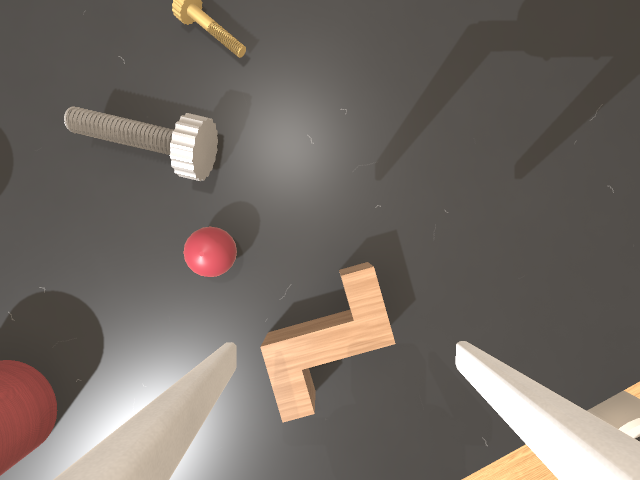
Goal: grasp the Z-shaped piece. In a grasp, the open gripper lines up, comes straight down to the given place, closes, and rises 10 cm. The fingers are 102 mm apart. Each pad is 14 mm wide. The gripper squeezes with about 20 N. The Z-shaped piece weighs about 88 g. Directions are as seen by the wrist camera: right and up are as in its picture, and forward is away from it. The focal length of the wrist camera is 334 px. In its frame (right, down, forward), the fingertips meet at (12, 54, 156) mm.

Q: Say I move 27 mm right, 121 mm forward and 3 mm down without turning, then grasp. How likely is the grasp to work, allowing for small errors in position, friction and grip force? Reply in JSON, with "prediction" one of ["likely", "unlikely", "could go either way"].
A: {"prediction": "likely"}
